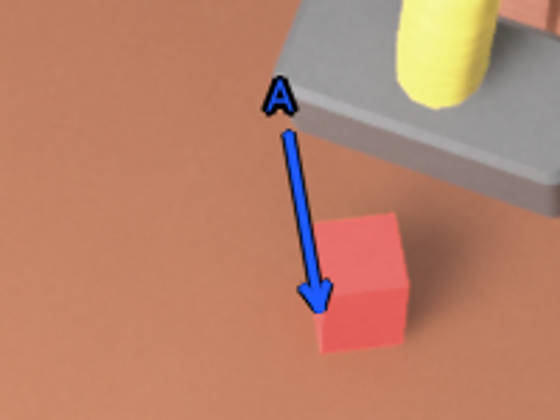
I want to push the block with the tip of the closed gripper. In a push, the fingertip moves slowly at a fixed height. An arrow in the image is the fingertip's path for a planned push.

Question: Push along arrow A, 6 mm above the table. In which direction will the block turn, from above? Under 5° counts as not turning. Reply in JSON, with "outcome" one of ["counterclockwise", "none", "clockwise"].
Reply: {"outcome": "counterclockwise"}
